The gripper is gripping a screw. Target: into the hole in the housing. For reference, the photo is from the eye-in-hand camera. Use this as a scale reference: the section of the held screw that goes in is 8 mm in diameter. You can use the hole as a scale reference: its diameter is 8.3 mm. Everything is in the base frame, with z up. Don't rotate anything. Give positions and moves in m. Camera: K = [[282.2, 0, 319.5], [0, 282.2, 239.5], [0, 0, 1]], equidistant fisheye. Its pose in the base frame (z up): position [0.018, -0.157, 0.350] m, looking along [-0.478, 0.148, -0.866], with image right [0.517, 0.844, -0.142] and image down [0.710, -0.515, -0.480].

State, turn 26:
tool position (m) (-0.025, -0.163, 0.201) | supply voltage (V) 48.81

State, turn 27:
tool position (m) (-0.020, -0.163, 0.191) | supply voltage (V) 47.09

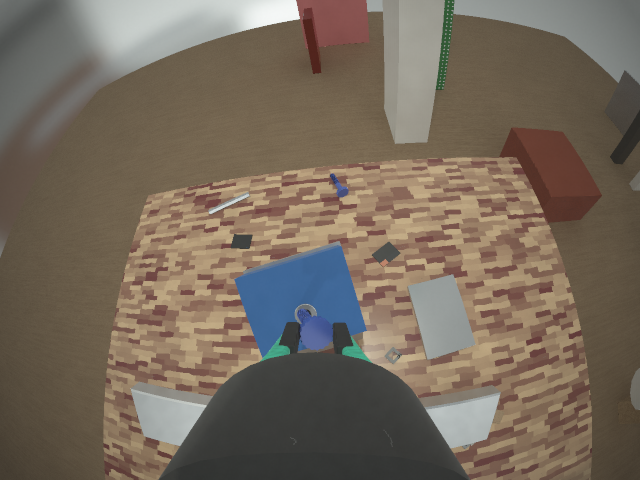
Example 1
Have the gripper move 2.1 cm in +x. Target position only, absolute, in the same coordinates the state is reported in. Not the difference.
(0.001, -0.163, 0.191)

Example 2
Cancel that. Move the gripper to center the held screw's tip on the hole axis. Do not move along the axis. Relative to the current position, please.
(0.002, 0.001, -0.001)

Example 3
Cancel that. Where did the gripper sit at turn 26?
(-0.025, -0.163, 0.201)

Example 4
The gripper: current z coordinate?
0.191 m

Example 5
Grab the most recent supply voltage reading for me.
47.09 V
